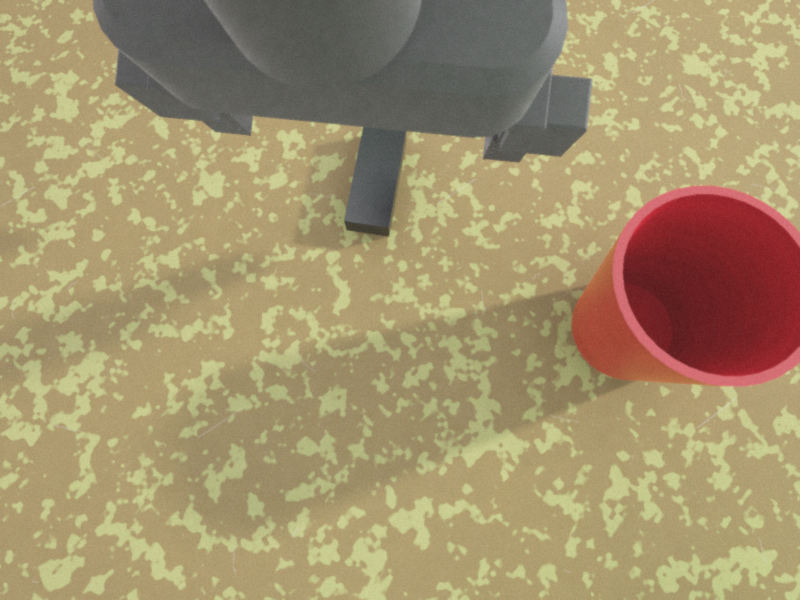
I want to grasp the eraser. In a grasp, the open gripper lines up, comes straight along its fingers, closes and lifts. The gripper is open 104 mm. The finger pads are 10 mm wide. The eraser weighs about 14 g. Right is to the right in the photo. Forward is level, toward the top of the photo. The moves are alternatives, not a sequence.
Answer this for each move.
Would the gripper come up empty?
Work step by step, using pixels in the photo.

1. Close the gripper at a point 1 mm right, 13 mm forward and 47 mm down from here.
Open fingertips: (280, 154) and (472, 174)
Their height above the table: 7 mm
Way in: clear.
The fingers overlap it by 7 mm from their tips.
Width at the pads: 23 mm
Once gripped, the pads press on it head-on.
Weight: about 14 g
Center of mass: (376, 178)
The pads can hold that.
Answer: No.

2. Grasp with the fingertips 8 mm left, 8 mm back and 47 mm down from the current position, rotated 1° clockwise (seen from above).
Open fingertips: (261, 187) and (455, 211)
Their height above the table: 8 mm
Way in: clear.
The fingers overlap it by 7 mm from their tips.
Width at the pads: 24 mm
Once gripped, the pads press on it about 5° from head-on.
Weight: about 14 g
Center of mass: (376, 178)
The pads can hold that.
Answer: No.

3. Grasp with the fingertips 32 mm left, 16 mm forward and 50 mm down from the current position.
Open fingertips: (221, 151) and (409, 170)
Their height above the table: 4 mm
Way in: clear.
The fingers overlap it by 10 mm from their tips.
Width at the pads: 26 mm
Once gripped, the pads press on it about 10° from head-on.
Weight: about 14 g
Center of mass: (376, 178)
The pads can hold that.
Answer: No.

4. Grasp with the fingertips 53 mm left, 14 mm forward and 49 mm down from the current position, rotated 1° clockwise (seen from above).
Open fingertips: (183, 153) and (371, 175)
Their height above the table: 6 mm
Way in: a finger hits the eraser at (372, 180).
Answer: Yes.

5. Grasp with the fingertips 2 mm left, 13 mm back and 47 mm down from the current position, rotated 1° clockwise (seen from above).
Open fingertips: (271, 196) and (466, 219)
Their height above the table: 7 mm
Way in: clear.
The fingers overlap it by 7 mm from their tips.
Width at the pads: 23 mm
Once gripped, the pads press on it head-on.
Weight: about 14 g
Center of mass: (376, 178)
The pads can hold that.
Answer: No.
